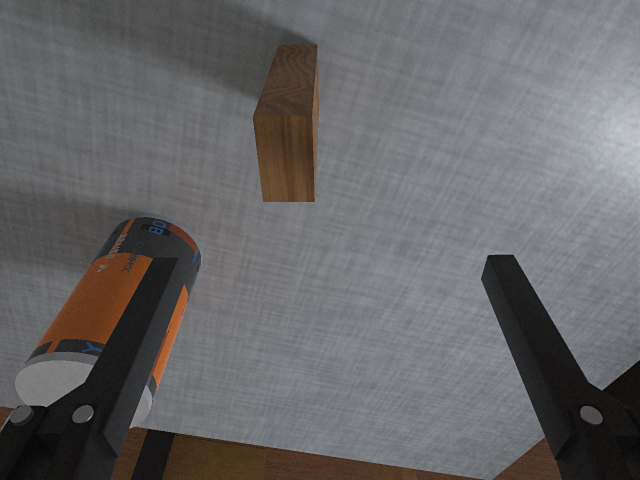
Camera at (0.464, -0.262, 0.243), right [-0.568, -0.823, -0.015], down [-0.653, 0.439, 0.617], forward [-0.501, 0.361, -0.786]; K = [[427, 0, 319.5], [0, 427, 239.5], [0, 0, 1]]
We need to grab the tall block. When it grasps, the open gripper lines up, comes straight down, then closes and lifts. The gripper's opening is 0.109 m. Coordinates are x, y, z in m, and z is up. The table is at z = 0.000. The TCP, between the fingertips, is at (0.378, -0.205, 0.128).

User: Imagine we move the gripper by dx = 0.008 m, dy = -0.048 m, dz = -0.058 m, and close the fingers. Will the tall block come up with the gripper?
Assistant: No

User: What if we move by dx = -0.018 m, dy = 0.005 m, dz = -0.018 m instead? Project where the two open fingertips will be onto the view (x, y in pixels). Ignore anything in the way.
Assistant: (216, 273) and (476, 271)

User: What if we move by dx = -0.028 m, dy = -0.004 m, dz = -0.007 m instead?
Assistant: (243, 297) and (514, 296)

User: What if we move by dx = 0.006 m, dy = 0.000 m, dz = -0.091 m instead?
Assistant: (220, 146) and (429, 143)

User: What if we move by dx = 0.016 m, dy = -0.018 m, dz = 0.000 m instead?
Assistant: (184, 218) and (517, 215)

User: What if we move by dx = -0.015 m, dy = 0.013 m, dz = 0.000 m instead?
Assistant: (188, 307) and (467, 306)

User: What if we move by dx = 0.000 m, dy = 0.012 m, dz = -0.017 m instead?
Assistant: (172, 253) and (442, 251)

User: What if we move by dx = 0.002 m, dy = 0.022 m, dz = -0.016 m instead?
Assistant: (152, 263) and (419, 261)

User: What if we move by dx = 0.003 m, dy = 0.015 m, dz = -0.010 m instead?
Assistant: (156, 263) and (436, 260)
